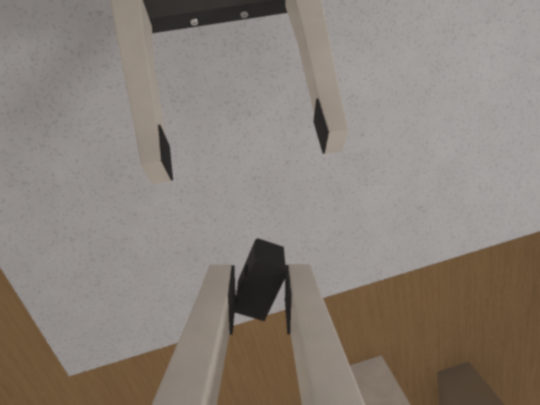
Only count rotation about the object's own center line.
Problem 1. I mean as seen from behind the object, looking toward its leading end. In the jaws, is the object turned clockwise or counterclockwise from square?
Clockwise
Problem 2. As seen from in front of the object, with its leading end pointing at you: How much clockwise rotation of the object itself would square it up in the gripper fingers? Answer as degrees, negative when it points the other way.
+20.9
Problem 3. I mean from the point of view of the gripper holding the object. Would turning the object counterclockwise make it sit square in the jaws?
Yes
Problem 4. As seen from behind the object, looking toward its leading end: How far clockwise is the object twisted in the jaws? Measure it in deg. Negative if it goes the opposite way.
+20.9
